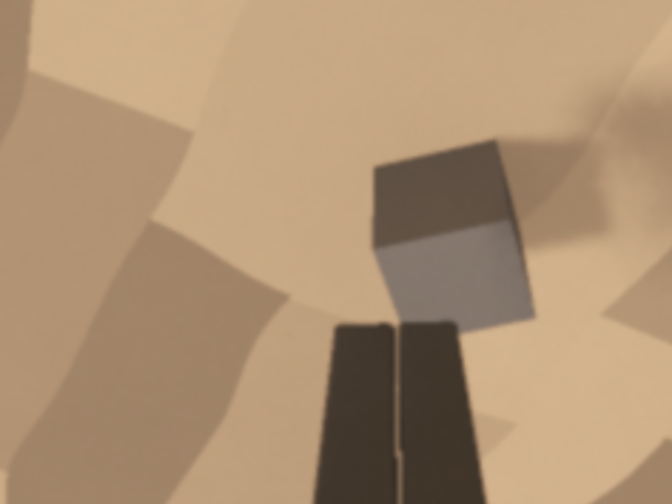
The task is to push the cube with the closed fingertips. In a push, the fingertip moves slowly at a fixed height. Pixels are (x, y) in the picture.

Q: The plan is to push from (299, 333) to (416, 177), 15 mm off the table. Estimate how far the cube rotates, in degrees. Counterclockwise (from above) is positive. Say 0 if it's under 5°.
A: -34
